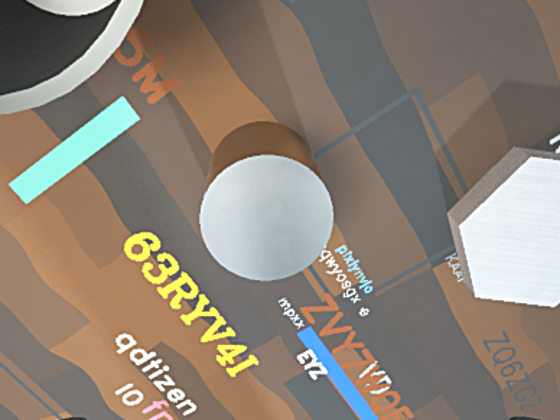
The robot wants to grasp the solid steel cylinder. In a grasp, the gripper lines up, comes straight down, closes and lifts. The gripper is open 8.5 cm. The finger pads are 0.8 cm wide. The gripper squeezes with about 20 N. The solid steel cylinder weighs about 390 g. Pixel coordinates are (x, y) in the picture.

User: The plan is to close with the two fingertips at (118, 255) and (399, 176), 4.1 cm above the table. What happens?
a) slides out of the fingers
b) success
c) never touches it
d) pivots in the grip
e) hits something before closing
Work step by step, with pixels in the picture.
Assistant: Way in: clear.
The fingers overlap it by 0.3 cm from their tips.
Width at the pads: 3.7 cm
Once gripped, the pads press on it head-on.
Weight: about 390 g
Center of mass: (264, 196), 0.1 cm horizontally from the middle of where it's gripped
The pads can hold that.
Answer: b
